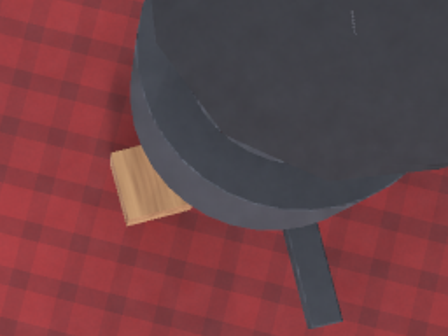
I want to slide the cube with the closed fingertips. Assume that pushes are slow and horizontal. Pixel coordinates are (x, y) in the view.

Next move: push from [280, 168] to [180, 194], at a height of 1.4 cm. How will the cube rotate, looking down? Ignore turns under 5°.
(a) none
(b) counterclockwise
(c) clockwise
c
